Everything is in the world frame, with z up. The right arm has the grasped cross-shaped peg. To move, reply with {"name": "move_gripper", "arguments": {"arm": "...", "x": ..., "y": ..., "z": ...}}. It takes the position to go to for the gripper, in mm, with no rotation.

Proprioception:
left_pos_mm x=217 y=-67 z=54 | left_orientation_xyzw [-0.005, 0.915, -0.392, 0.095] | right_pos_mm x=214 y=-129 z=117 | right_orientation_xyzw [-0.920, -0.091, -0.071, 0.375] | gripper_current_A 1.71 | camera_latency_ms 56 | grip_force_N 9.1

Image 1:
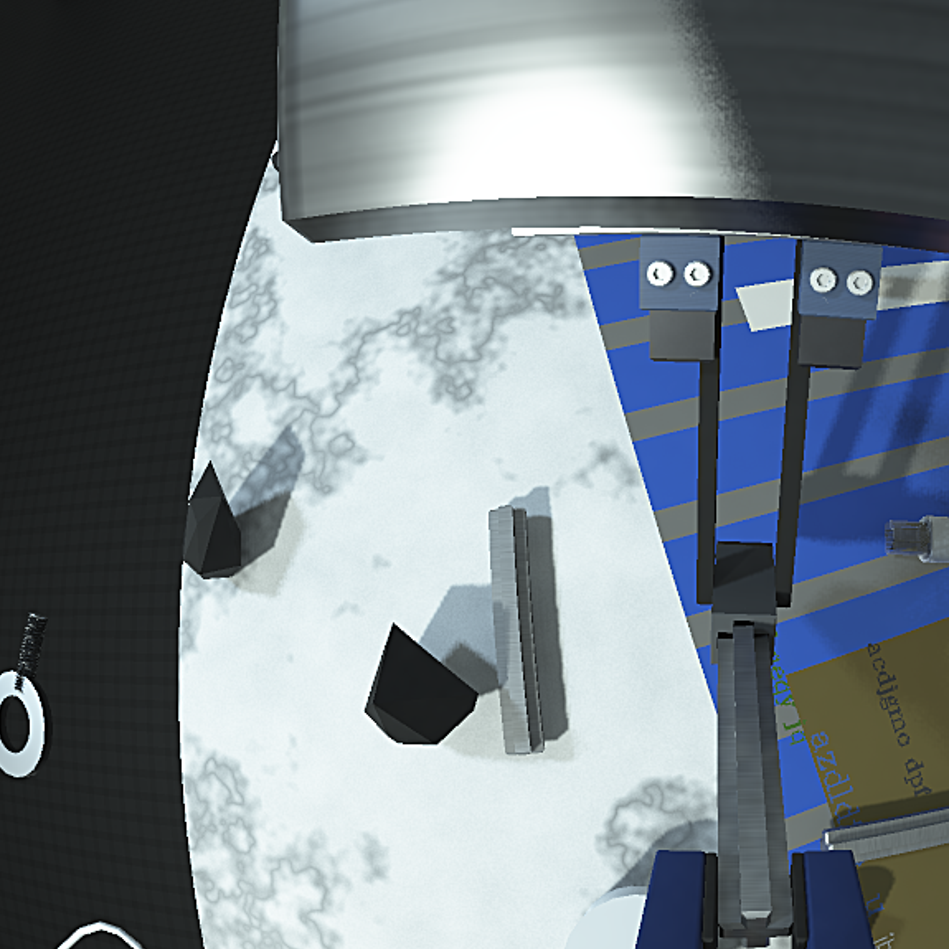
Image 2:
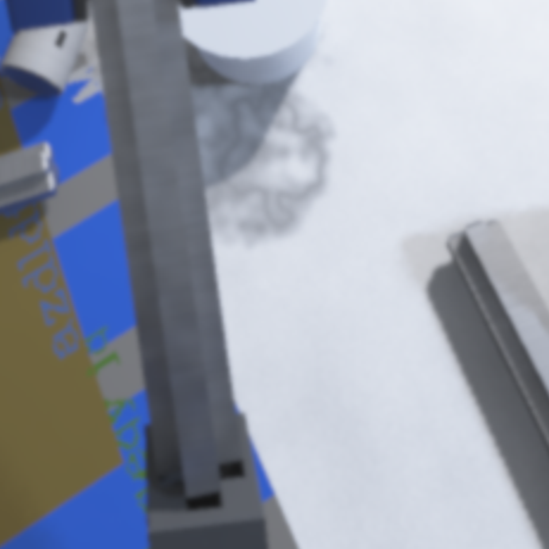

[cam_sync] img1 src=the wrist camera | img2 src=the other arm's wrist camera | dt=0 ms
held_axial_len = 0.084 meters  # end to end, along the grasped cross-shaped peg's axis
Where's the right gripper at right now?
x=214 y=-129 z=117
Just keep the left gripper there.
{"name": "move_gripper", "arguments": {"arm": "left", "x": 217, "y": -67, "z": 54}}
